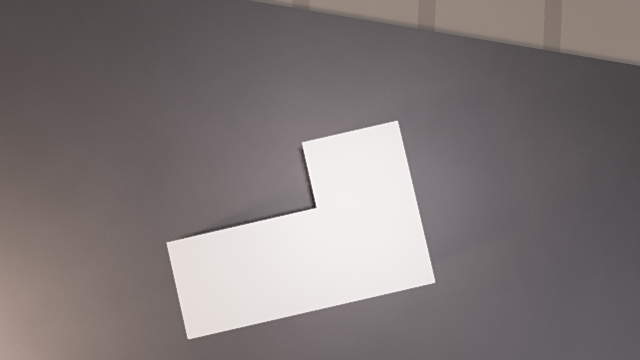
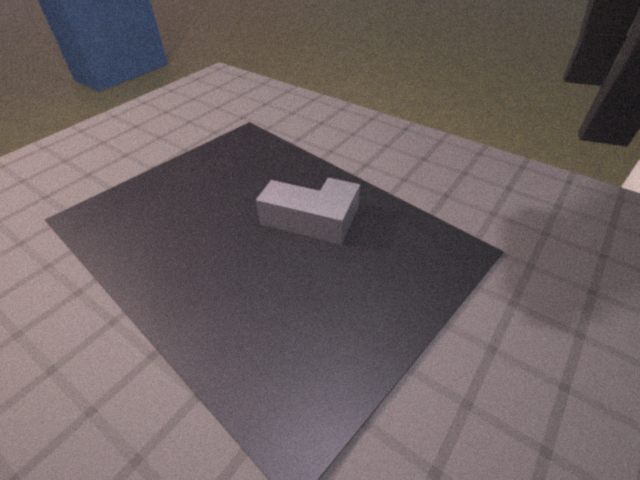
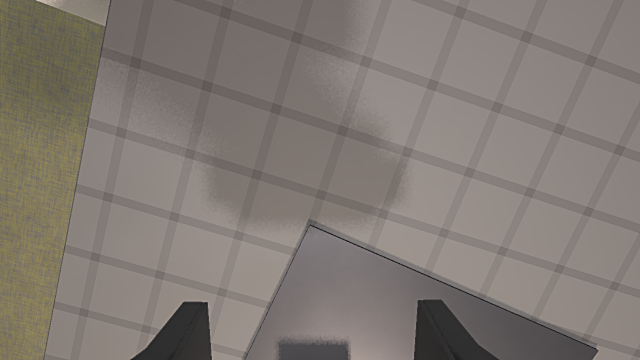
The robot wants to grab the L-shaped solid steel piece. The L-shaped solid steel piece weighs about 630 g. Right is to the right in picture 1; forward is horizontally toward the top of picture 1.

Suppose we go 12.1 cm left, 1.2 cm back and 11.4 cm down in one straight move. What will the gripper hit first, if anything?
Nothing
